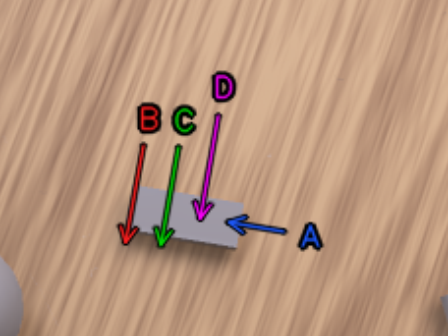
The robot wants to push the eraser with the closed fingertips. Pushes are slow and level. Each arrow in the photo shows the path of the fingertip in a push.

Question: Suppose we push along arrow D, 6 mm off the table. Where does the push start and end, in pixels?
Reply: From (218, 115) to (200, 218)

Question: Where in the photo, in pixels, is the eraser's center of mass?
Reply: (184, 217)

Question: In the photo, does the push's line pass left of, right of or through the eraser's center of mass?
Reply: Right of it

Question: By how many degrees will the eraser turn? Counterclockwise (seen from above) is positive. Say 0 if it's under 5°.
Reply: -28
